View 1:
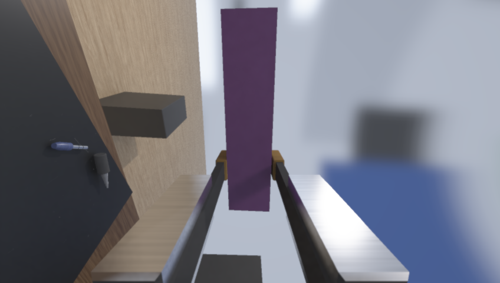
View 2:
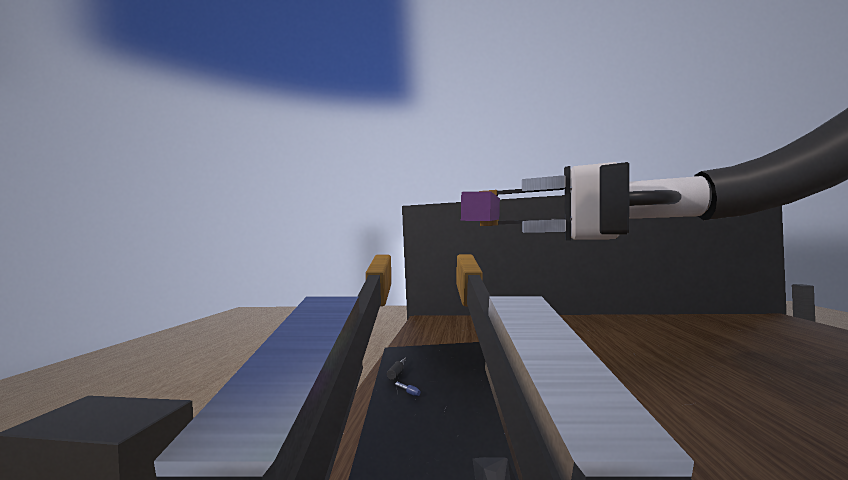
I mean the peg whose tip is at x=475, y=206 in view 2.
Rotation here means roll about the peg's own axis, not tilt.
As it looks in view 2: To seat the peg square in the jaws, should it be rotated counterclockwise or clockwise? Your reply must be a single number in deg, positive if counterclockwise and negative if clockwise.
3
